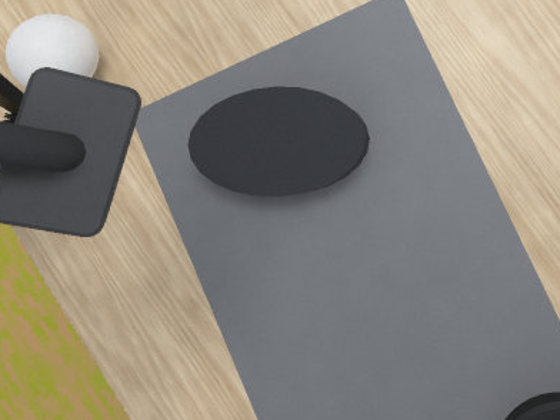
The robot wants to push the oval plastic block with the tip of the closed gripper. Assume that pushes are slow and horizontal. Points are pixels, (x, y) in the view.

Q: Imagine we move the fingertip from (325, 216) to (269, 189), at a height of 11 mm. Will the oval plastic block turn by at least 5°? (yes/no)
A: yes
